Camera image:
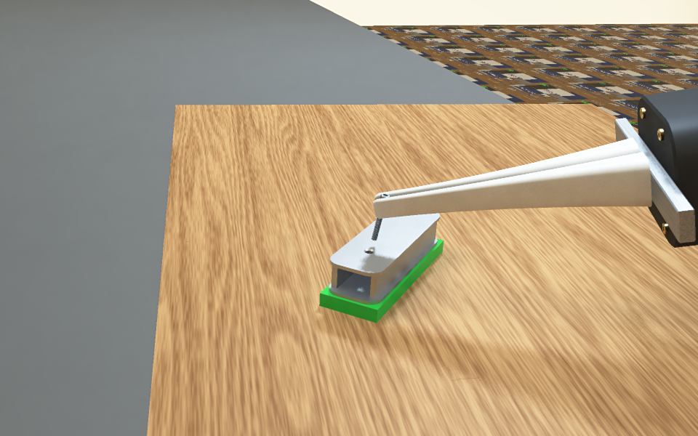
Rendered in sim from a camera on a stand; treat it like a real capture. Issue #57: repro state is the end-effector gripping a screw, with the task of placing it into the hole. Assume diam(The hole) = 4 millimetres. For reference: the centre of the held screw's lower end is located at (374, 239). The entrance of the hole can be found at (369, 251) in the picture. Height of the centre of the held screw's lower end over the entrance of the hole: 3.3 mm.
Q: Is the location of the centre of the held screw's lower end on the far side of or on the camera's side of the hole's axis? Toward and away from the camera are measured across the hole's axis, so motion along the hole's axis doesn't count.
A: Far side
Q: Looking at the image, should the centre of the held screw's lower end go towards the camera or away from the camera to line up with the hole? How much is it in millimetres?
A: 6.8 mm towards
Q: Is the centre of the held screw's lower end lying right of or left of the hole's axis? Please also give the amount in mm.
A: 1.9 mm right
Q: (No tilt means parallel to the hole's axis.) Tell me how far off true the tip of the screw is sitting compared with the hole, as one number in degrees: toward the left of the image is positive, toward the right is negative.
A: 9.7°
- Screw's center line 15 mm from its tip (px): (381, 212)
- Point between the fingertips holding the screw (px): (375, 206)
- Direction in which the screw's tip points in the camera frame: [-0.21, 0.89, 0.41]
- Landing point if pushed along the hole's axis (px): (373, 245)
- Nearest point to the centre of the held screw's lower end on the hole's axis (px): (369, 245)
